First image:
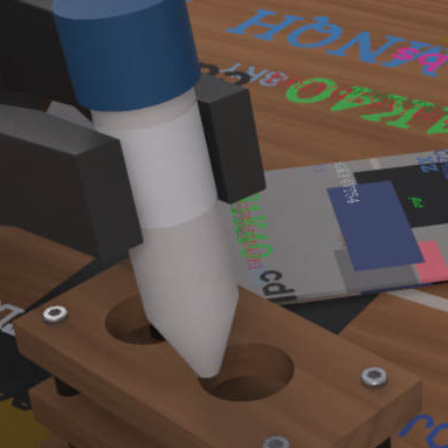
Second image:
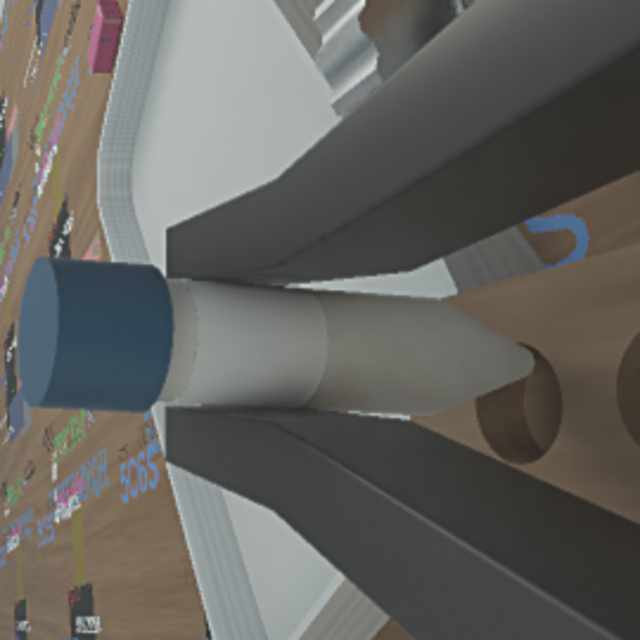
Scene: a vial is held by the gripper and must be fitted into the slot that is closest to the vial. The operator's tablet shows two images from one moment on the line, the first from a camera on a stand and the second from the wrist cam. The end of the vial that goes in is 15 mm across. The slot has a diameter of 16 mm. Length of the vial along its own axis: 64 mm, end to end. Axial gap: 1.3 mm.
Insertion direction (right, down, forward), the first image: [0.04, 0.80, 0.60]
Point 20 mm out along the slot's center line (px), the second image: (365, 403)
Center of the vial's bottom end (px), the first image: (208, 371)
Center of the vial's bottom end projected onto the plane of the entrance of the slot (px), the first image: (209, 377)
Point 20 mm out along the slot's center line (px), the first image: (235, 269)
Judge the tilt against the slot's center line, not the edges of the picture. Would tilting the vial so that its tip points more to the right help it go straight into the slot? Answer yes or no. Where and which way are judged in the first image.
no
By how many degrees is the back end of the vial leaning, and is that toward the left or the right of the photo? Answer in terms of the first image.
6°, toward the left.
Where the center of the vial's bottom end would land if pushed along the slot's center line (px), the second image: (532, 362)
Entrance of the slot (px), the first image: (246, 371)
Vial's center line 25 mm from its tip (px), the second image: (339, 351)
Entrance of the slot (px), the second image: (515, 403)
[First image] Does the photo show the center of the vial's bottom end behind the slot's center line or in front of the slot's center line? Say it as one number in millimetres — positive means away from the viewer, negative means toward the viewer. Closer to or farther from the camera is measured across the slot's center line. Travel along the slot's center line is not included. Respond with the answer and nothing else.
-0.5
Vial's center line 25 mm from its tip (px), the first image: (176, 239)
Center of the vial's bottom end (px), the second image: (522, 362)
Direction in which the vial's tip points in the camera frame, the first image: [0.14, 0.81, 0.56]
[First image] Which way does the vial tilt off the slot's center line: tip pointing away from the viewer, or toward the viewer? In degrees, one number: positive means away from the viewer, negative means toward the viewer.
-3
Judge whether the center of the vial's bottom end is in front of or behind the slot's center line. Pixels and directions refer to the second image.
In front
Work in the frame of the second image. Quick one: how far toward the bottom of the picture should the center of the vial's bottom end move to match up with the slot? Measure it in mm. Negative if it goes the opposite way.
5.2
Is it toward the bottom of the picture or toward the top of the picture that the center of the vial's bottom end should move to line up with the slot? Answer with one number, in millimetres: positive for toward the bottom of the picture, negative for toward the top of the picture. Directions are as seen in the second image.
5.2
